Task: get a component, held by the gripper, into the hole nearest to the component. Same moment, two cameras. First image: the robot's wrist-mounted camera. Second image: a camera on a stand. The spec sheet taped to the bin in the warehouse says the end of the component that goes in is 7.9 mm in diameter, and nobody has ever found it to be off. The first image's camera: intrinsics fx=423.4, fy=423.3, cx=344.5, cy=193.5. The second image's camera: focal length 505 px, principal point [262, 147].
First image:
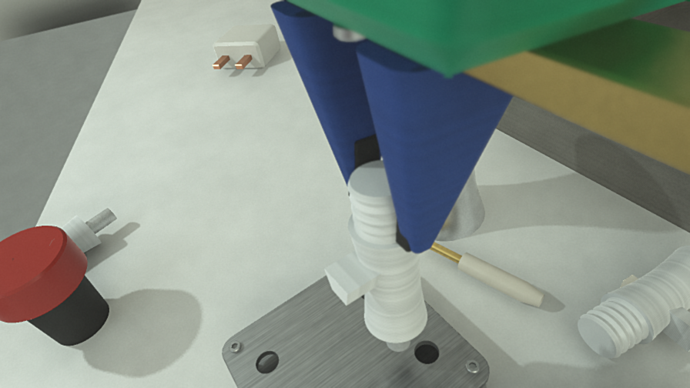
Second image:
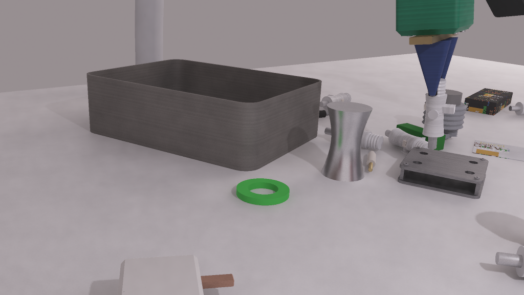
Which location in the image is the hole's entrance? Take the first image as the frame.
[426, 352]
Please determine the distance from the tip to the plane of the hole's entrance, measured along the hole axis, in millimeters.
8.3 mm
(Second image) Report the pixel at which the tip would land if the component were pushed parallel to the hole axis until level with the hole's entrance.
[430, 156]
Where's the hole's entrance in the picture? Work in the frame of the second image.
[423, 153]
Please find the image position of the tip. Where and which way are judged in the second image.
[431, 147]
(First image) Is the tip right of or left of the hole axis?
Left
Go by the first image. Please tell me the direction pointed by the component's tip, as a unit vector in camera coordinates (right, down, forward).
[0.14, 0.79, 0.60]
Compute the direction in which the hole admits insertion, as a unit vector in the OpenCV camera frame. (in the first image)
[0.15, 0.73, 0.67]
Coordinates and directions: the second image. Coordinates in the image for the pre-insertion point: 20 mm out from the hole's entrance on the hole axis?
[426, 133]
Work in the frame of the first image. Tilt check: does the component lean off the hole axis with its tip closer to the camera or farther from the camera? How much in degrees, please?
Closer, 5.0°
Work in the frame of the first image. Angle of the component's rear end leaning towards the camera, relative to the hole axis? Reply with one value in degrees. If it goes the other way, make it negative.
-5.0
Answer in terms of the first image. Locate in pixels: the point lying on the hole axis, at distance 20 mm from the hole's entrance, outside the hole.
[425, 320]
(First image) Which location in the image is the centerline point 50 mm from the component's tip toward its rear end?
[386, 227]
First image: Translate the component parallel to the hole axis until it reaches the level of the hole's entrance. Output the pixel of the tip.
[400, 353]
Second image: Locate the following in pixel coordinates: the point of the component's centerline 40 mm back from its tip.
[435, 107]
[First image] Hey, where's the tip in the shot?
[398, 341]
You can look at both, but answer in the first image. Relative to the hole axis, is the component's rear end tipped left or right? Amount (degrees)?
Right, 0.7°
